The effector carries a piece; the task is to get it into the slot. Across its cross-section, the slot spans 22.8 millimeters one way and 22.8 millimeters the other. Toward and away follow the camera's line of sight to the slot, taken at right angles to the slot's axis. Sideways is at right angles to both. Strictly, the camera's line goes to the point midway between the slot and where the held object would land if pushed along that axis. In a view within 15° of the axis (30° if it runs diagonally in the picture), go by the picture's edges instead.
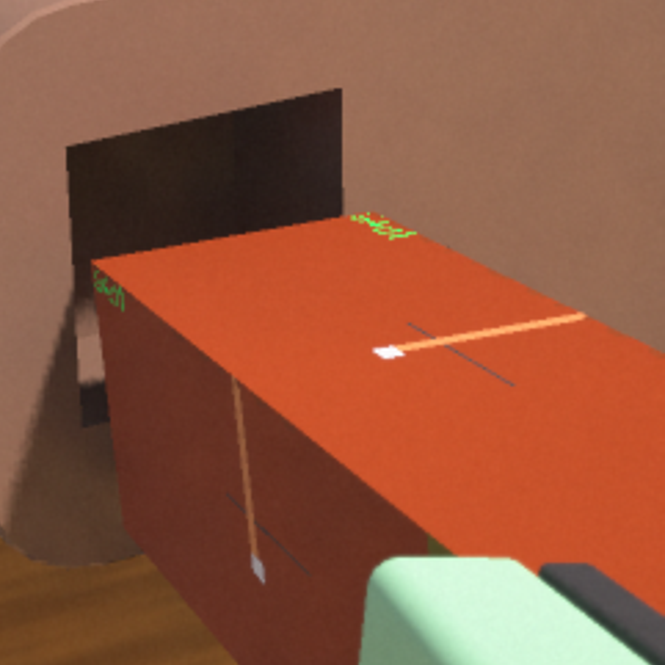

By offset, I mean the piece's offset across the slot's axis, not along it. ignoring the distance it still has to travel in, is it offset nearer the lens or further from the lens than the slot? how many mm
further from the lens, 4 mm
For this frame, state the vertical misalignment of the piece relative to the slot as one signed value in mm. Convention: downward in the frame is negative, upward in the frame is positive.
-6 mm
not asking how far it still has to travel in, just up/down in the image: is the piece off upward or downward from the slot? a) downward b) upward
a
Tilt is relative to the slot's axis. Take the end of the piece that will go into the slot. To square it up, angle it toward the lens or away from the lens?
Toward the lens
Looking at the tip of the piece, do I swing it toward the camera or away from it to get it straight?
Toward
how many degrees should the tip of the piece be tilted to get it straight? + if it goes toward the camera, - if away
+12°
